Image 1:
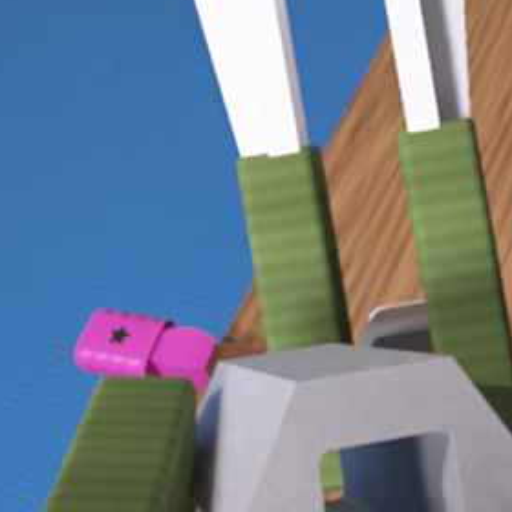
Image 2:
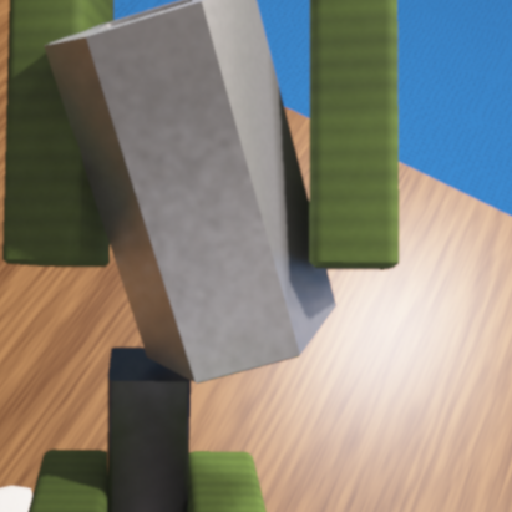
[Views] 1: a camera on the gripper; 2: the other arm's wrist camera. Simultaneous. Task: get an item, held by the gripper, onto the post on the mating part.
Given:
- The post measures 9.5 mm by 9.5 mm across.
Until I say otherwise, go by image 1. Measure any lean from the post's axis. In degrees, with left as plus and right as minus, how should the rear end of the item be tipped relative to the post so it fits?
+17°
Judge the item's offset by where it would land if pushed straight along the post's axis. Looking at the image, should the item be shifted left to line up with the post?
No
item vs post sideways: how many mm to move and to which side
11 mm, right
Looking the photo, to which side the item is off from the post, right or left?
Left
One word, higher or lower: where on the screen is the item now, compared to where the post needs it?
lower
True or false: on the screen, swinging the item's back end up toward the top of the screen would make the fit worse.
True
